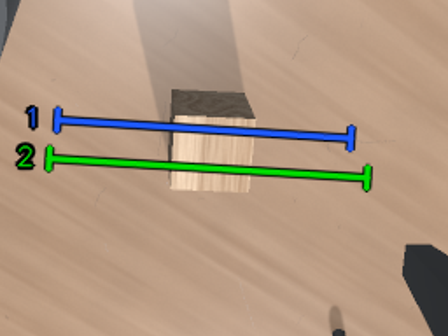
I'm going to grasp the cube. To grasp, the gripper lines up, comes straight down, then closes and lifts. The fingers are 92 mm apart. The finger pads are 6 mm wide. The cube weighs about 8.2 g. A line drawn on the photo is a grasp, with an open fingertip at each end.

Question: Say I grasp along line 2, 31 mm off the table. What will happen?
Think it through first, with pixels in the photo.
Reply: Open fingertips: (49, 158) and (367, 177)
Way in: clear.
Between the pads: nothing. They close 7 mm short of it.
Answer: The fingers miss it, and close on air.
